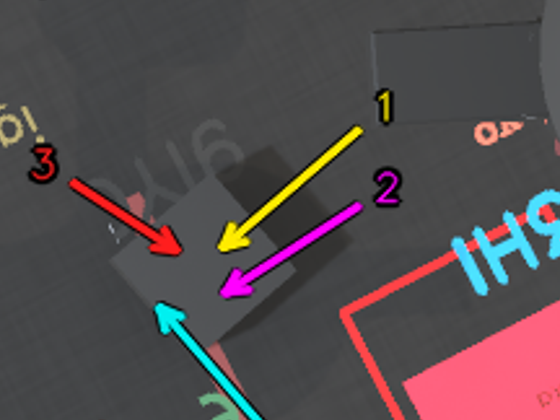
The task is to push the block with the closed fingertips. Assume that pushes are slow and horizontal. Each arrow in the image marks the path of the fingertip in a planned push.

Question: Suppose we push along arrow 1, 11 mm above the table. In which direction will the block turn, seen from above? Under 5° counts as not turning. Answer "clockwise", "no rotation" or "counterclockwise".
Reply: no rotation
